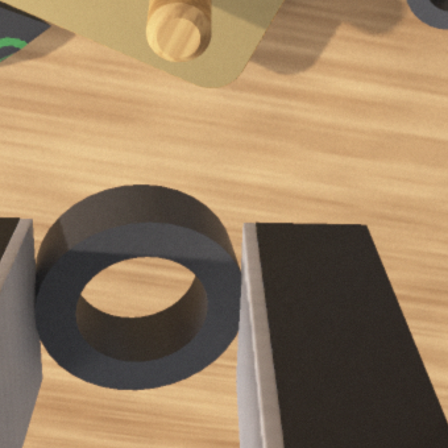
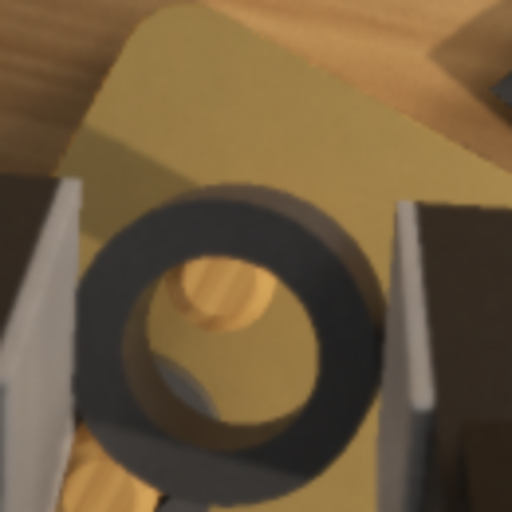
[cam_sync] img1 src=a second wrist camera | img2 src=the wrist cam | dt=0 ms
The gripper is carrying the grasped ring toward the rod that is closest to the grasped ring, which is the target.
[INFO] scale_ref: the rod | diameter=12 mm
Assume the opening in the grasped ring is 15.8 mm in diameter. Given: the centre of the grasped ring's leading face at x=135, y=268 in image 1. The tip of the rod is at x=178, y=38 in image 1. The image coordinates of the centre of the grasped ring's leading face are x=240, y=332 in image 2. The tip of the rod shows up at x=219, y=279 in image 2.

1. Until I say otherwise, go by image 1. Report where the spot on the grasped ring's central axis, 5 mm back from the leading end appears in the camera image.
x=139, y=292
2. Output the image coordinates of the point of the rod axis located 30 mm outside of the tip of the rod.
x=173, y=128
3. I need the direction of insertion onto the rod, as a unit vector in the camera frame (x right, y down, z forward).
[0.00, -0.62, 0.78]
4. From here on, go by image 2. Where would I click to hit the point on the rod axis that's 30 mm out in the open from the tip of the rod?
x=209, y=307
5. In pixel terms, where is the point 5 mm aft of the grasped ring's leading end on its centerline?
x=229, y=344
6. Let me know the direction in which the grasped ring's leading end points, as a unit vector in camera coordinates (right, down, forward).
[0.08, -0.20, 0.98]
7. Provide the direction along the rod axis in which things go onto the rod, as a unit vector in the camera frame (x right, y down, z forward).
[-0.09, -0.10, 0.99]
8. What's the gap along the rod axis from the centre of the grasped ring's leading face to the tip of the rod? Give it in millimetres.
60.9 mm
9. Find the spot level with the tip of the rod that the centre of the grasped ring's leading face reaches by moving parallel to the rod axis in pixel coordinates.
x=254, y=270
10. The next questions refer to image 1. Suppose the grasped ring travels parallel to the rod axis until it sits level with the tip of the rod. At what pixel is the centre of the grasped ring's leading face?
x=158, y=43
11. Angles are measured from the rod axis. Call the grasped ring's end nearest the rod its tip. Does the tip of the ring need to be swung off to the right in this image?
Yes.
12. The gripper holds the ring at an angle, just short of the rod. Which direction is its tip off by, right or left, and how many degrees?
Left, 9 degrees
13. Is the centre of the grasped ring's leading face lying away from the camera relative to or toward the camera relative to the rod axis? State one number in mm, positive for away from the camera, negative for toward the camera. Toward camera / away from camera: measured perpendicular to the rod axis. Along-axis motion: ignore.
+1.5
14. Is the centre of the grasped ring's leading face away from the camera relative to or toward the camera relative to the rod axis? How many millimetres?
Away, 1.5 mm
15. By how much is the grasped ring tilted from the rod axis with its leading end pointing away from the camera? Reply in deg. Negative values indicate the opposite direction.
+7
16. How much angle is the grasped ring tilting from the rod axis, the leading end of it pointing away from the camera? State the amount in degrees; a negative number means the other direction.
+7
